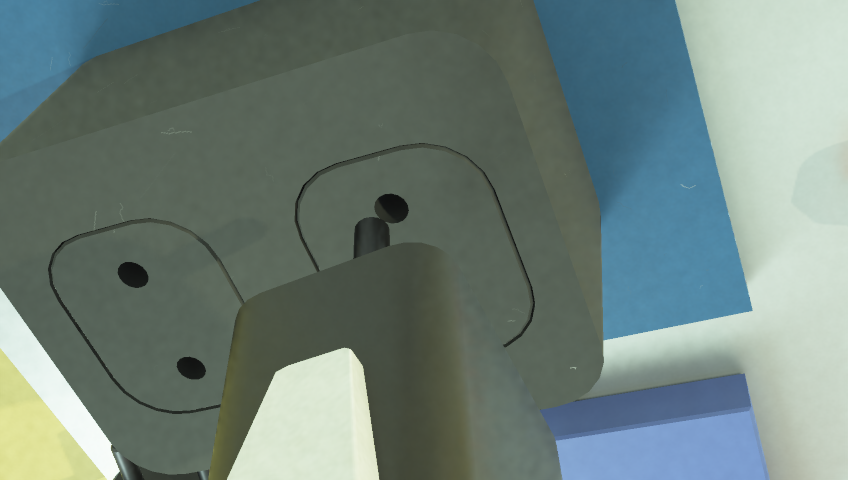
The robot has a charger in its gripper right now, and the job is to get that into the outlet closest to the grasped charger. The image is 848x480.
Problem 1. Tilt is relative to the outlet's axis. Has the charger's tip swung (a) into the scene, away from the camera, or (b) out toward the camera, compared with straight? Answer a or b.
b
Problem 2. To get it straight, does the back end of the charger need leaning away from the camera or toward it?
Toward the camera
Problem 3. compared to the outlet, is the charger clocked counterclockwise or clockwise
counterclockwise
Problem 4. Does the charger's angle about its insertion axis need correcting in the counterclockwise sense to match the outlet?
No.
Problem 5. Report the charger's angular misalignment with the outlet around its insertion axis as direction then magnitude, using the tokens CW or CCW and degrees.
CCW 2.8
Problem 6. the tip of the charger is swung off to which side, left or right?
left
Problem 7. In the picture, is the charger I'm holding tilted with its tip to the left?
Yes
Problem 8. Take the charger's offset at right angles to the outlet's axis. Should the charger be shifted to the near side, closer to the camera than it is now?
No
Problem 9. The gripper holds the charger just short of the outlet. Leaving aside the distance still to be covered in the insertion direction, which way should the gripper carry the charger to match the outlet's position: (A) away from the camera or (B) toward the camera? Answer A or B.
A
